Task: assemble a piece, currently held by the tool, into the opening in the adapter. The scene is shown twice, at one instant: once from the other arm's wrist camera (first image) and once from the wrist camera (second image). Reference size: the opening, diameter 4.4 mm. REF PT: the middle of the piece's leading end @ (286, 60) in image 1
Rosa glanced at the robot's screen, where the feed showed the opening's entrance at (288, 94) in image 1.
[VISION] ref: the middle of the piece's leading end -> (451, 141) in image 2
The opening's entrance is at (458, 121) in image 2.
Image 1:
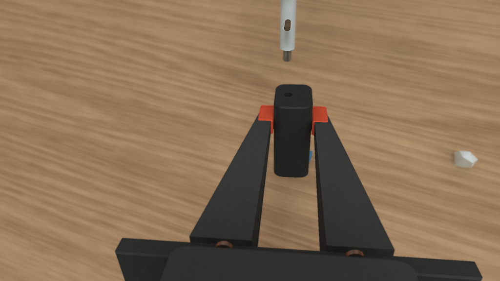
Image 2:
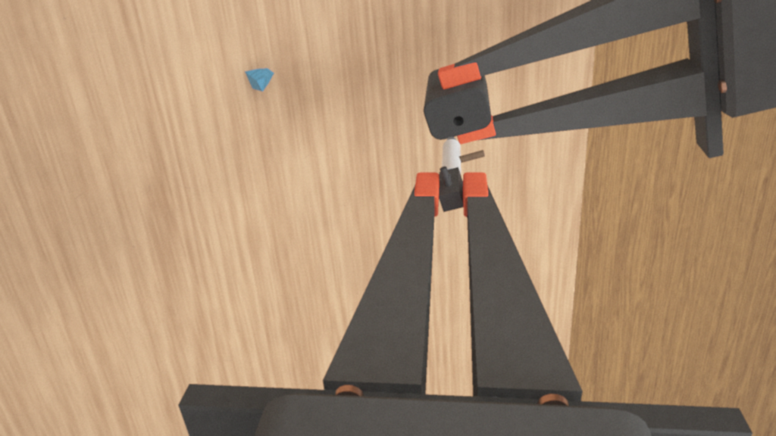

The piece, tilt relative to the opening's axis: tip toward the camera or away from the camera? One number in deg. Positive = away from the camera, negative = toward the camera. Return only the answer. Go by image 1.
1
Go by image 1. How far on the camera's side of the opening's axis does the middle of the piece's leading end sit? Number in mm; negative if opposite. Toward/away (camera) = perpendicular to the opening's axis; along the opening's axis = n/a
-3.1
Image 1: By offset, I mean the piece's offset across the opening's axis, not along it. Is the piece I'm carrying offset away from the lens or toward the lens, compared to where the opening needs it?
It's offset away from the lens.
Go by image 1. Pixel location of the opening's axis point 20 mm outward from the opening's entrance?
(289, 55)
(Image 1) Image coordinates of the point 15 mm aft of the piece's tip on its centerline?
(287, 28)
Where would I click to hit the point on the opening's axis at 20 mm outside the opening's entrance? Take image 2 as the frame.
(458, 140)
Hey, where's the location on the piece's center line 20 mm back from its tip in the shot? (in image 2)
(451, 163)
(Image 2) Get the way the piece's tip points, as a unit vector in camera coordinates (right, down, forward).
[0.10, -0.52, 0.85]
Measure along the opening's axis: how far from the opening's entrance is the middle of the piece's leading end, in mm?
16.5 mm
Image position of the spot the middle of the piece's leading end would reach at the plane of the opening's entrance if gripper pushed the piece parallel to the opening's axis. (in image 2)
(451, 125)
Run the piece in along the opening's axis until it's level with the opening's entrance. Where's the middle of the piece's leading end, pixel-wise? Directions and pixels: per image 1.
(286, 91)
